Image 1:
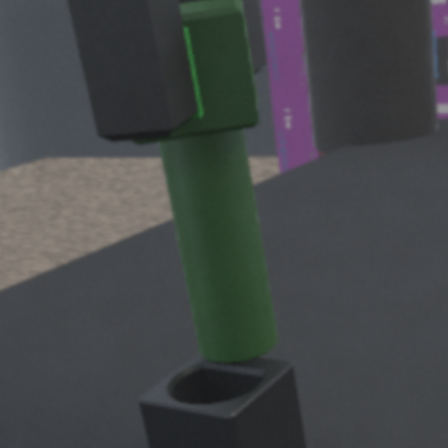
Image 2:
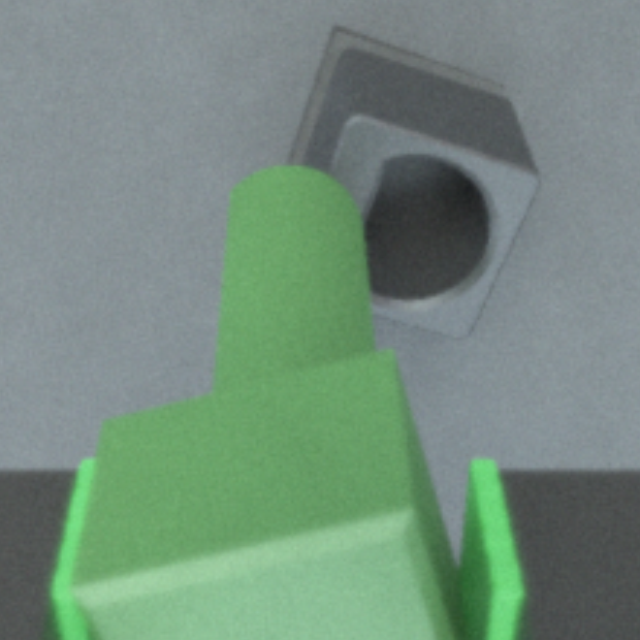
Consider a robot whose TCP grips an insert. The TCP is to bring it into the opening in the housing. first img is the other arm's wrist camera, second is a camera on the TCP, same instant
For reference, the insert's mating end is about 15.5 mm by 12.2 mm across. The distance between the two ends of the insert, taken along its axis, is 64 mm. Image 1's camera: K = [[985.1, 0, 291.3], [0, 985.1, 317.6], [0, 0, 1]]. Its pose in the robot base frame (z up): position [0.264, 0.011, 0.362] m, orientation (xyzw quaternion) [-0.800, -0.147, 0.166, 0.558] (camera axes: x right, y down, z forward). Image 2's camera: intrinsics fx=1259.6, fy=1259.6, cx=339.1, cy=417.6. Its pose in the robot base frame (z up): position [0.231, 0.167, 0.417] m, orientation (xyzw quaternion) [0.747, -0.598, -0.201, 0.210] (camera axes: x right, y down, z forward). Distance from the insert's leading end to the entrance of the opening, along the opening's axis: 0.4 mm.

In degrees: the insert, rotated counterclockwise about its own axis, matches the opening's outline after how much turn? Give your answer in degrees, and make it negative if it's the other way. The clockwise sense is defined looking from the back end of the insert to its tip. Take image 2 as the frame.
-34

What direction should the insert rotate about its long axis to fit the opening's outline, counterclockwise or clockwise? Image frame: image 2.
clockwise

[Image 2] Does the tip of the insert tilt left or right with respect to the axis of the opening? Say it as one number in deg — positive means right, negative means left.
0

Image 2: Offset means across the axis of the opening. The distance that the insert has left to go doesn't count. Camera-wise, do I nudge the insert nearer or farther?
farther

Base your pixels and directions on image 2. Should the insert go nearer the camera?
No
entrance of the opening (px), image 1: (216, 380)
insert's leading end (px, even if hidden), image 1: (239, 346)
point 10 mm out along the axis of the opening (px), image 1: (206, 331)
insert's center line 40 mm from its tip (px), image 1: (202, 146)
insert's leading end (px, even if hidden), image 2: (289, 231)
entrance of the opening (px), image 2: (412, 235)
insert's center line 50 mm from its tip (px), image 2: (289, 541)
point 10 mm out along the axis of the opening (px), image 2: (420, 281)
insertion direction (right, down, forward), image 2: [-0.03, -0.58, 0.82]
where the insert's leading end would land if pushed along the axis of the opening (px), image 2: (289, 229)
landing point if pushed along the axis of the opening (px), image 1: (239, 348)
